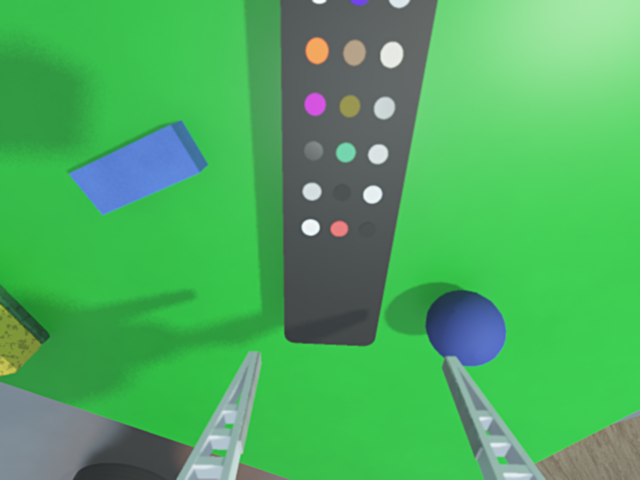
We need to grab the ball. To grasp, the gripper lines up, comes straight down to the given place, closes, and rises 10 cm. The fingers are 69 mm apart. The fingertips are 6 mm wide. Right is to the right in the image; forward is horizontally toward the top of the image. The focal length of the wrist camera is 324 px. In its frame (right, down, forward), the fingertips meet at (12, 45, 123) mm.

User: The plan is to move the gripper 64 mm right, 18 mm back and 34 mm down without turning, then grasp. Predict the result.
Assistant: It's held firmly, and lifts cleanly.
